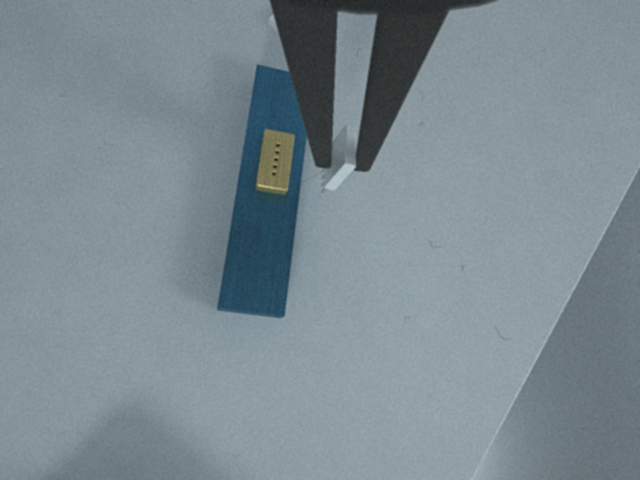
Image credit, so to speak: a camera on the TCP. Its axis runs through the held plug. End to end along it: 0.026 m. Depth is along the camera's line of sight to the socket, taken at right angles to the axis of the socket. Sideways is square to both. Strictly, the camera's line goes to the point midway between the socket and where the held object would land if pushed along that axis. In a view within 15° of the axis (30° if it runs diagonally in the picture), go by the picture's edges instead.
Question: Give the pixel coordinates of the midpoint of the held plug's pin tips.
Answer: (322, 178)
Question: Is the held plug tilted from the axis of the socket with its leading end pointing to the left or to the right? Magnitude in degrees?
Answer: left, 8°
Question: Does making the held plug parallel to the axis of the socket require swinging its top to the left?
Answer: yes
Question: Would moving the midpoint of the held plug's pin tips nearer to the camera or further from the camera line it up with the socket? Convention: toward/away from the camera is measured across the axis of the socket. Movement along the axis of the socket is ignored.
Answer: further
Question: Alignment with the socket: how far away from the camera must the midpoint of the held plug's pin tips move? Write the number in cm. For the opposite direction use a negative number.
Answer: +0.4
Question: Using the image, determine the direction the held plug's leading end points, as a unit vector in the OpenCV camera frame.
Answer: [-0.41, 0.38, 0.83]
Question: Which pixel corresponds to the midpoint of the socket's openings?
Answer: (276, 159)
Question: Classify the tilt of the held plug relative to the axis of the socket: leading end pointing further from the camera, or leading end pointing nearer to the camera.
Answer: nearer
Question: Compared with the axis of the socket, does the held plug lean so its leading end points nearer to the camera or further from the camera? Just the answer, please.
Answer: nearer
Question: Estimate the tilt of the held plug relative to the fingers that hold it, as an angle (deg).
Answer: 26°
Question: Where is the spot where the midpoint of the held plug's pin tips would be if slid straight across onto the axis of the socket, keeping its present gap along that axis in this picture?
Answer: (279, 148)
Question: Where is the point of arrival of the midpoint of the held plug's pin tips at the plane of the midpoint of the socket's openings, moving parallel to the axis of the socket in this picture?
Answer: (317, 187)
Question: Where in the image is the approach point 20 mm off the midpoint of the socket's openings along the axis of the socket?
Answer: (282, 138)
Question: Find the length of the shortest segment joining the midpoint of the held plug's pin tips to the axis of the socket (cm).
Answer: 2.2 cm
